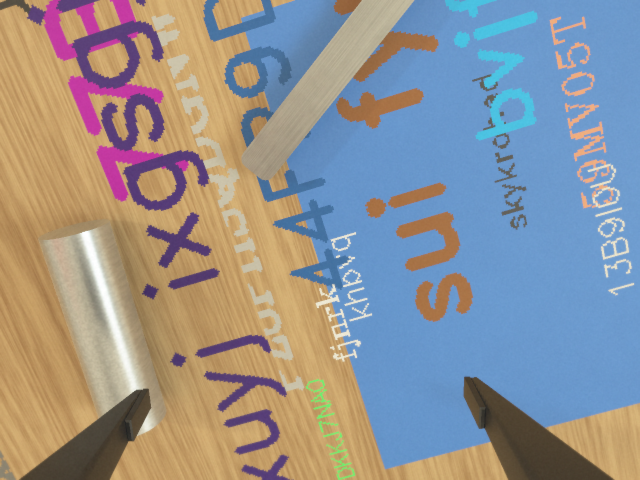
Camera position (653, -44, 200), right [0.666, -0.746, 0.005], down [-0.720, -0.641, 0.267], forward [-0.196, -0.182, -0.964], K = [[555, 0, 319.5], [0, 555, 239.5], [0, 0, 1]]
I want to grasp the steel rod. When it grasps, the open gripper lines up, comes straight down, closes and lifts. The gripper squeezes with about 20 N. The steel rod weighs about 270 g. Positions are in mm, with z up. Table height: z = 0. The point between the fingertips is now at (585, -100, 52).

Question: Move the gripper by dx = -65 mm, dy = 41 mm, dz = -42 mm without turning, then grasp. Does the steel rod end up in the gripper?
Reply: Yes

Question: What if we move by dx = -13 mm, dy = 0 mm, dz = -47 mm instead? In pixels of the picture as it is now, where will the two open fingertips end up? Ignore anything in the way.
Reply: (164, 354) and (407, 345)
